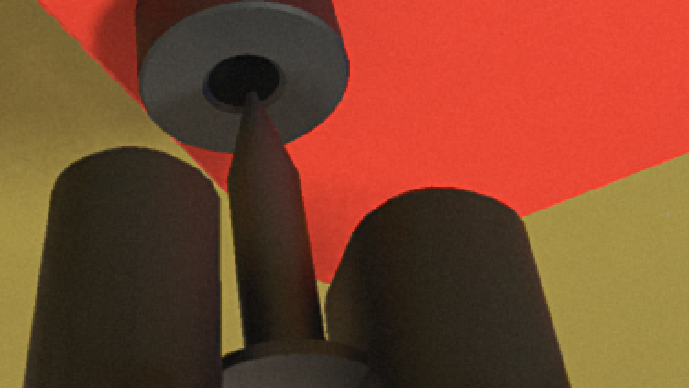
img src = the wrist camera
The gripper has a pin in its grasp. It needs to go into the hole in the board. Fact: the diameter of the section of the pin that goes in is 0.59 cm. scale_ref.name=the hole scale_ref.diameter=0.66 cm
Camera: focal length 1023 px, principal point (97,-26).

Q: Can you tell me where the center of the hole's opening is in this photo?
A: (244,84)
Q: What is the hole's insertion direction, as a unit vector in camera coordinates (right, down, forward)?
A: [-0.01, -0.62, 0.79]
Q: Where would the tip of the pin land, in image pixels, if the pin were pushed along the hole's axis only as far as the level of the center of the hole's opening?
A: (247,72)
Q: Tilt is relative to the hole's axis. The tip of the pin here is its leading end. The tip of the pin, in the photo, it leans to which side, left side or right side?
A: right
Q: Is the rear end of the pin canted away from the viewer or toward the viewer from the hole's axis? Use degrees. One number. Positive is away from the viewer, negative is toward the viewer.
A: 5
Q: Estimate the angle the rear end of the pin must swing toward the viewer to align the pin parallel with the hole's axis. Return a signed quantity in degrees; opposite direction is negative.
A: 5
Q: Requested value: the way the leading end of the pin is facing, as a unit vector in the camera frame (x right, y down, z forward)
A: [0.01, -0.69, 0.72]
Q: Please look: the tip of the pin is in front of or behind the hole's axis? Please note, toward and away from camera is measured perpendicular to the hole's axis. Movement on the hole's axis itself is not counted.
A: In front
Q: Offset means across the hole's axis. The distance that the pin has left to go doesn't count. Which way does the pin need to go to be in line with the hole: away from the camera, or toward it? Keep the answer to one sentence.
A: It needs to go away from the camera.
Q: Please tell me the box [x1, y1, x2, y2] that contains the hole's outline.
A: [208, 58, 280, 110]
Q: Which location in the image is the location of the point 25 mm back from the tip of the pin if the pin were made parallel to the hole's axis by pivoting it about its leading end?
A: (296,353)
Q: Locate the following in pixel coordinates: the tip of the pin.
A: (251,94)
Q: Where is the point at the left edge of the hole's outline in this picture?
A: (208,90)
